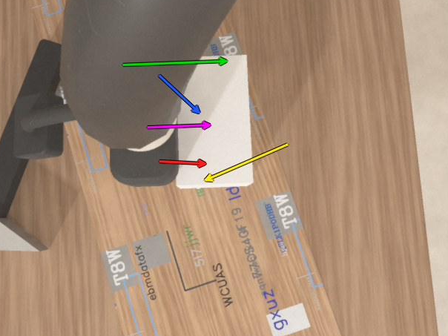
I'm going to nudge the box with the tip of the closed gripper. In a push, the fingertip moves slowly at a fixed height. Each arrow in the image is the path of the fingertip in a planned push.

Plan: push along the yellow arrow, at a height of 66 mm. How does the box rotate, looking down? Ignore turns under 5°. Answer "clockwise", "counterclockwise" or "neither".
clockwise
